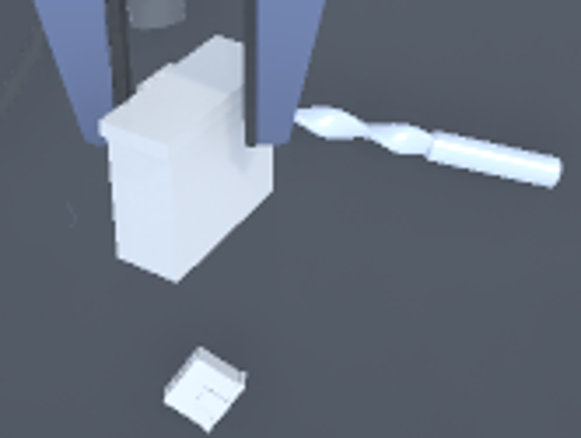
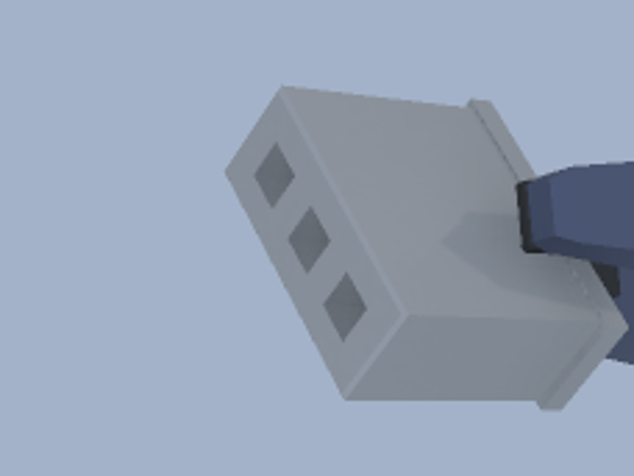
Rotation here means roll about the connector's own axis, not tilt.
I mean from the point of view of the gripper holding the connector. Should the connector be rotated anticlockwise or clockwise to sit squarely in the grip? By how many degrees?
32° anticlockwise

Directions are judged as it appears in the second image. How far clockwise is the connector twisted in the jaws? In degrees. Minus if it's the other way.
-32

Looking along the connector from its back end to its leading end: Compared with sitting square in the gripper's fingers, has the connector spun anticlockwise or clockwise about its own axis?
clockwise

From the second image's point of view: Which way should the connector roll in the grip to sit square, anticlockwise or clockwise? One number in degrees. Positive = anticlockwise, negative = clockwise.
-32
